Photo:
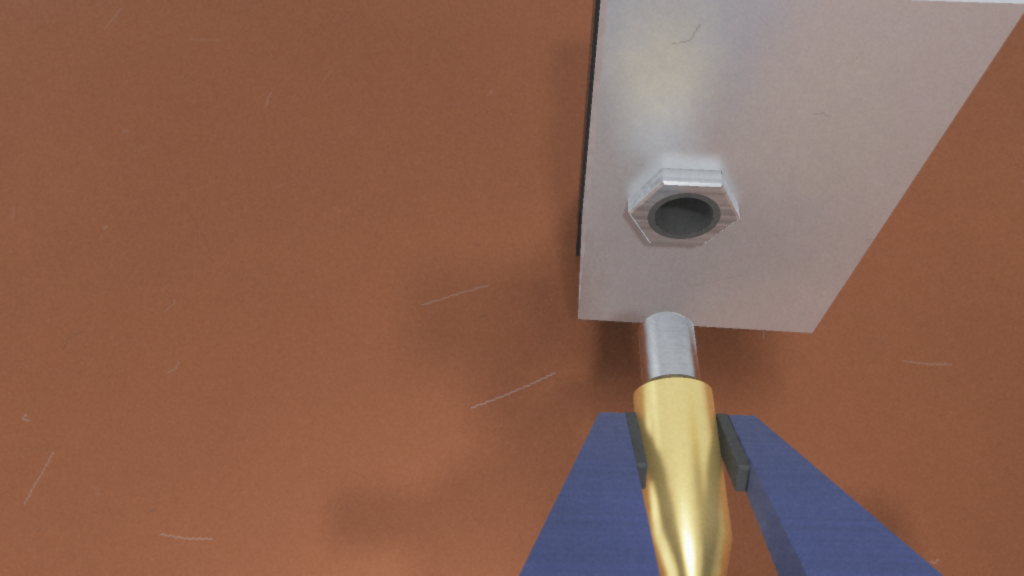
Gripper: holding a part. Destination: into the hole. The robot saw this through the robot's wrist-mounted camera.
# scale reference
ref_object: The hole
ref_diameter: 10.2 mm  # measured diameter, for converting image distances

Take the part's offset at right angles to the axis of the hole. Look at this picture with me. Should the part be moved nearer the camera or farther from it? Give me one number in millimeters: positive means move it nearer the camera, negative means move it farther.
+9.8 mm
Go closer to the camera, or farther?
Closer.
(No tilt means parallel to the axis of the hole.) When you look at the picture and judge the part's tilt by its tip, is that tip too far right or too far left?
The tip is too far left.
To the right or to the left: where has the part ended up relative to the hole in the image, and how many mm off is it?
To the left, 4.1 mm
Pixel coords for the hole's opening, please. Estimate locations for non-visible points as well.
(683, 216)
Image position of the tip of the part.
(664, 321)
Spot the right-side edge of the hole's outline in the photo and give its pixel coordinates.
(713, 214)
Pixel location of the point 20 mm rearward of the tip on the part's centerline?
(676, 429)
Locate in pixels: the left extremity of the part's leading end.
(645, 323)
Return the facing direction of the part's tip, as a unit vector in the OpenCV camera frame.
[0.03, -0.83, 0.56]
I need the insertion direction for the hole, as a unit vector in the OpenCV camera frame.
[0.08, -0.83, 0.56]
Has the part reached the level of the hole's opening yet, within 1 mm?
no
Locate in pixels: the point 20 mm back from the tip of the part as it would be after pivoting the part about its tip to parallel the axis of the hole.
(669, 429)
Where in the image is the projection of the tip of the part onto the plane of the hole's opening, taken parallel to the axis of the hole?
(662, 251)
